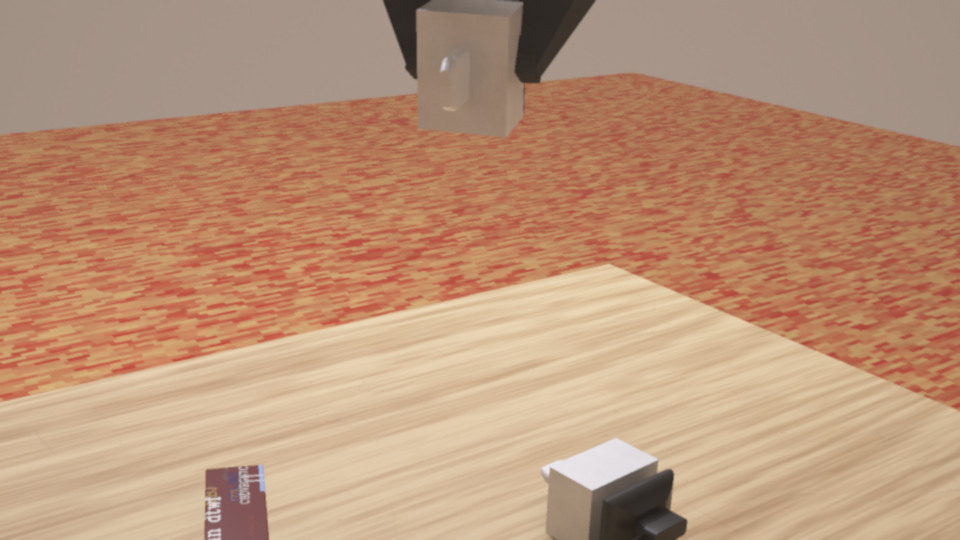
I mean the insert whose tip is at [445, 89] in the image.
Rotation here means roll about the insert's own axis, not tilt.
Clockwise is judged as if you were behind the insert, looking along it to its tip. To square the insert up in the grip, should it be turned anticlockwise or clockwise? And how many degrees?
clockwise, 3 degrees

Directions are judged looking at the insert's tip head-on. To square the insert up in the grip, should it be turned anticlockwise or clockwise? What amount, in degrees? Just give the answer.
anticlockwise, 3 degrees

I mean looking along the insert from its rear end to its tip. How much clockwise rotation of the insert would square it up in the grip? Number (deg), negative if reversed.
+3

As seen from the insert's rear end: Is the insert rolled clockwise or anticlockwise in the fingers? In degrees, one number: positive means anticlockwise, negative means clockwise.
+3
